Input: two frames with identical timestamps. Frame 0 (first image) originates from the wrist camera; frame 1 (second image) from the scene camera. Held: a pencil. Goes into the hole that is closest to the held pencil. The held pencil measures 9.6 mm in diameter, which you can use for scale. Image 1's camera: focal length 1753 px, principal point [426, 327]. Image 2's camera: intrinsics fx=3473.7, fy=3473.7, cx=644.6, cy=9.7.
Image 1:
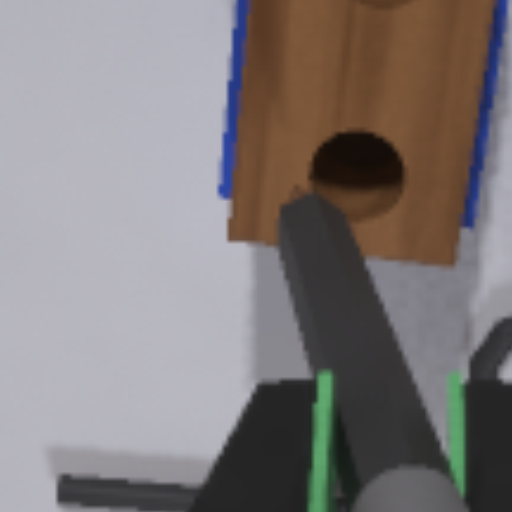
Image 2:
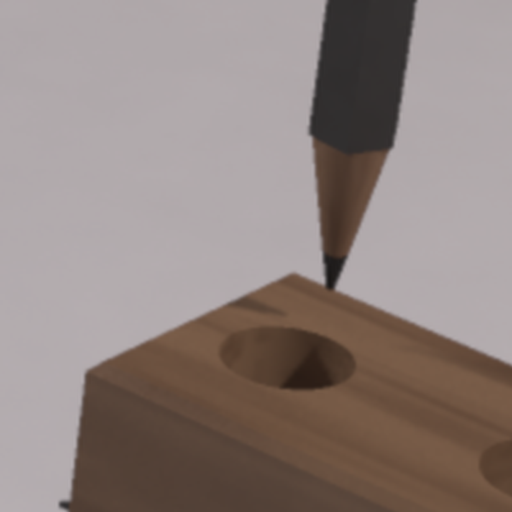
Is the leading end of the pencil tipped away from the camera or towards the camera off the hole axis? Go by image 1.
Away
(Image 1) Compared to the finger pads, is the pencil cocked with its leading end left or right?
Left
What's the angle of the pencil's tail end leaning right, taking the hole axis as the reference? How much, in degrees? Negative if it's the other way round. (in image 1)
8
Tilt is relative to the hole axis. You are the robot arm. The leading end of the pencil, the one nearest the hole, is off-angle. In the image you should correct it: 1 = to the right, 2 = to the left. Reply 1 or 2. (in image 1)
1
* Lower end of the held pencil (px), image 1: [297, 189]
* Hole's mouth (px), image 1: [357, 176]
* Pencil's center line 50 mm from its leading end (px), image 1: [336, 305]
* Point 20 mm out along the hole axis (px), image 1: [351, 226]
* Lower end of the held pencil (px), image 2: [330, 287]
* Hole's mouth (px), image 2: [287, 357]
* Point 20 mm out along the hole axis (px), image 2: [314, 171]
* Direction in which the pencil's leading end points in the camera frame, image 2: [-0.16, 0.85, 0.49]
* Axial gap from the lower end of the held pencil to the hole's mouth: 4.6 mm
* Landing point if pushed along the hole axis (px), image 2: [324, 329]
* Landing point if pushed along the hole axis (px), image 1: [299, 178]
